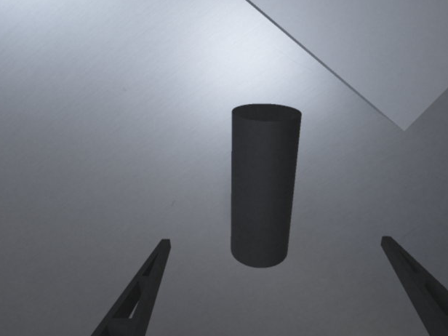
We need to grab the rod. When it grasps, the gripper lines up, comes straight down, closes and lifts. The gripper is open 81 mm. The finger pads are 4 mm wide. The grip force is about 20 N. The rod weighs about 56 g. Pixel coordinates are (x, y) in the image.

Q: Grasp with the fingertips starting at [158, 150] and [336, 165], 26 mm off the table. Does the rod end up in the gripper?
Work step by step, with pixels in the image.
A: Way in: clear.
The fingers overlap it by 6 mm from their tips.
They meet a corner or a slope.
That's too steep for friction to hold.
Answer: No
